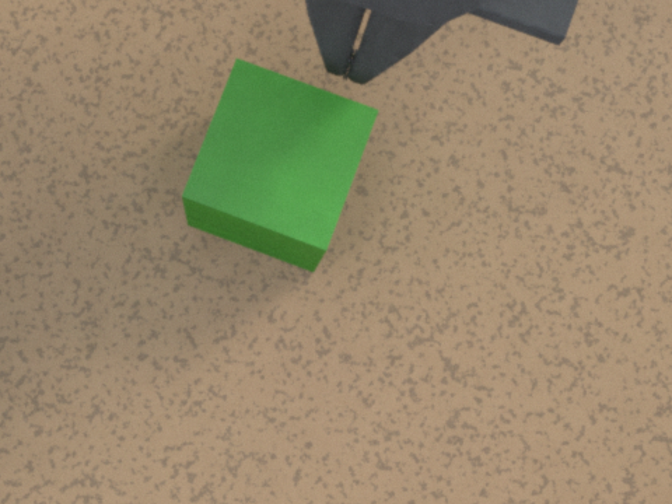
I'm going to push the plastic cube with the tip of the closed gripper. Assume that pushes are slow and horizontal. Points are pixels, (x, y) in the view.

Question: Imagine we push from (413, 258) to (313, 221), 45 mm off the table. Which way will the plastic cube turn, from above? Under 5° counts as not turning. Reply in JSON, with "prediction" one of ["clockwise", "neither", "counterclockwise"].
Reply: {"prediction": "clockwise"}
